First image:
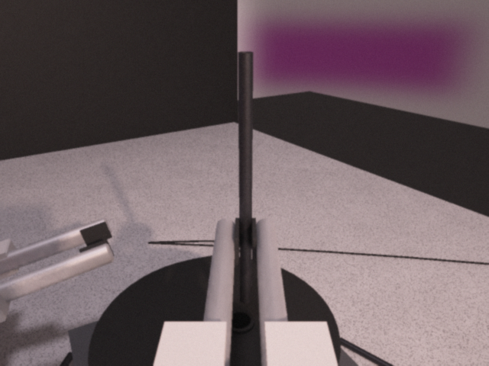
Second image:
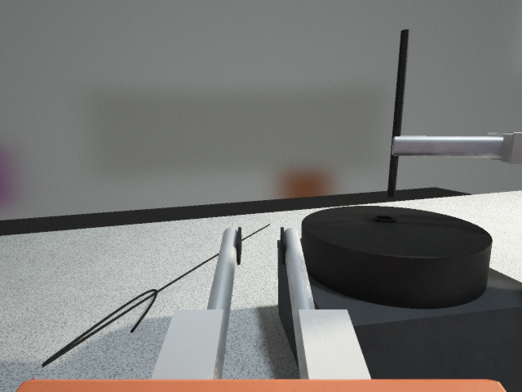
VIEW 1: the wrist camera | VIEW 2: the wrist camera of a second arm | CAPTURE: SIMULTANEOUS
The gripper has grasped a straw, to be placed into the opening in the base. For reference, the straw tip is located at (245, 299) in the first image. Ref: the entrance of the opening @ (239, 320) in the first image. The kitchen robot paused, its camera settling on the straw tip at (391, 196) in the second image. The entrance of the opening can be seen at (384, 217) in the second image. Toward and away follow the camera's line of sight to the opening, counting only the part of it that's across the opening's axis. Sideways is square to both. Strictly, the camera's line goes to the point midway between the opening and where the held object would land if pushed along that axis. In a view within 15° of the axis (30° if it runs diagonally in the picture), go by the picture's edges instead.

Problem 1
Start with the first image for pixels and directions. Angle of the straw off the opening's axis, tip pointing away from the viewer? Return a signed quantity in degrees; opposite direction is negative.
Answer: 1.4

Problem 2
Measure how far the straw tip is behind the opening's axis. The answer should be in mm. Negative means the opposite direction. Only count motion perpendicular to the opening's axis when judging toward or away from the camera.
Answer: -3.9

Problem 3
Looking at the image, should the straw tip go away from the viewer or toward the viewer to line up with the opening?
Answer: Away

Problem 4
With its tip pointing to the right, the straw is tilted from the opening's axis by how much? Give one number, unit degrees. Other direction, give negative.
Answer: 0.5

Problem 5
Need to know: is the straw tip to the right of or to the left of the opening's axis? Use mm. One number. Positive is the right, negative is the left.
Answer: 3.2

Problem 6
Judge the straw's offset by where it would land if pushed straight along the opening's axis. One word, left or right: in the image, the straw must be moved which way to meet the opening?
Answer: left
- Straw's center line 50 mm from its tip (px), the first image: (245, 216)
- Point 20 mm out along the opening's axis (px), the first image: (239, 290)
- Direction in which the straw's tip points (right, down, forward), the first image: [0.00, 0.91, 0.41]
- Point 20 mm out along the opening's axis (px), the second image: (386, 193)
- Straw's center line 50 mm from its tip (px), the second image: (396, 133)
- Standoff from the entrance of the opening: 17.4 mm
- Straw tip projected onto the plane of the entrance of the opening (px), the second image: (389, 217)
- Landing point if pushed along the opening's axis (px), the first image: (245, 325)

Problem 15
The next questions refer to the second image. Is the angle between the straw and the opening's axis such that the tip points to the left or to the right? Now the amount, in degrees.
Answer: Left, 1.4°
